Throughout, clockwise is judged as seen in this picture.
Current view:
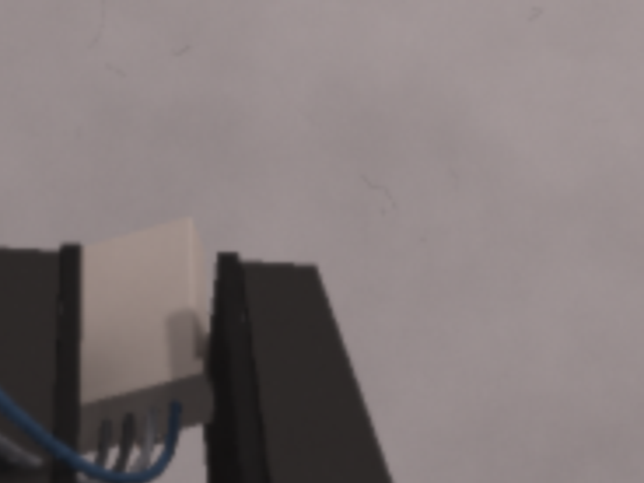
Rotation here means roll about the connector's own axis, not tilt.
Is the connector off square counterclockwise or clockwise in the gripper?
Counterclockwise
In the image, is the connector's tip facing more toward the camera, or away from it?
Away
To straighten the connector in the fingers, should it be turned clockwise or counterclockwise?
Clockwise
